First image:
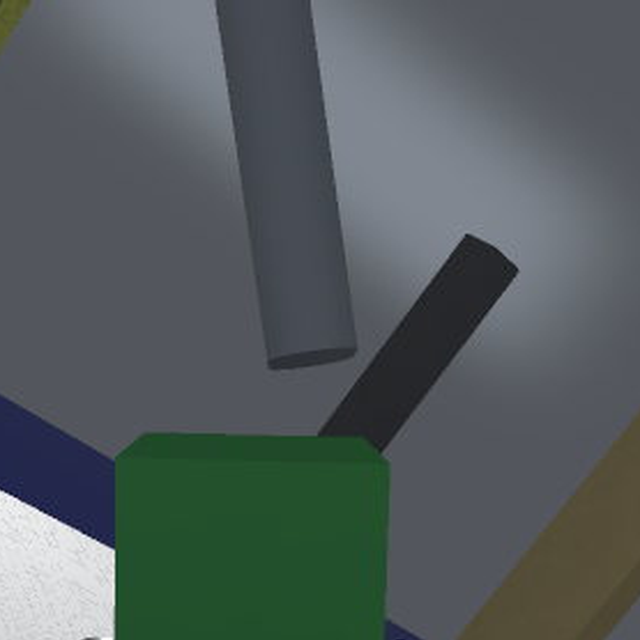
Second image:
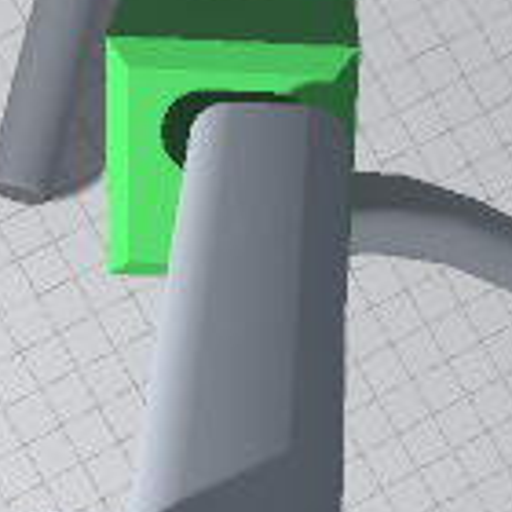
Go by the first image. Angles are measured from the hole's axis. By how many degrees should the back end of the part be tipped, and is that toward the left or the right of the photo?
10°, toward the right.
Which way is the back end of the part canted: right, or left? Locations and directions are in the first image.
It's canted left.
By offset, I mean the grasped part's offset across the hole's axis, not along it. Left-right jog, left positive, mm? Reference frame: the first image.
1 mm
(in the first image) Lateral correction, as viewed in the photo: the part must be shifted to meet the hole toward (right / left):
Left
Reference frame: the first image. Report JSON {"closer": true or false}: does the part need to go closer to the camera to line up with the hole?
{"closer": false}
